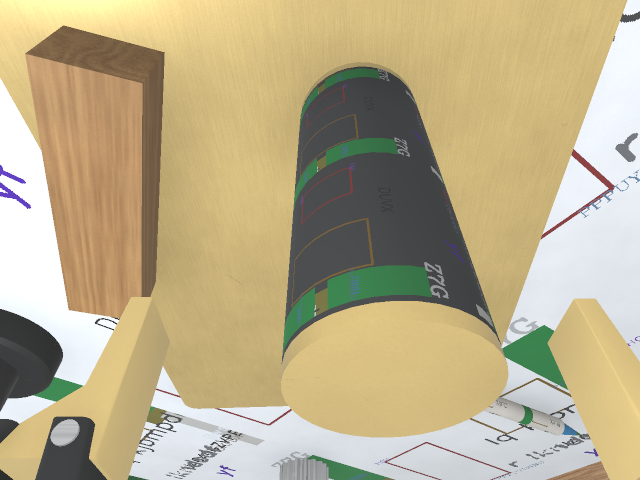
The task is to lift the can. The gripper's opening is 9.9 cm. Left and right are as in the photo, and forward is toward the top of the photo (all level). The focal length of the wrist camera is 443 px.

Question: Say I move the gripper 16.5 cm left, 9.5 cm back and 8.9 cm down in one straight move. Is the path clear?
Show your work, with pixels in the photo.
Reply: Path of the gripper's tip: [360, 321] to [35, 295]
Height above the table: 12.0 cm to 3.1 cm
After 2.1 cm, a finger hits the can at [479, 308].
Answer: No.
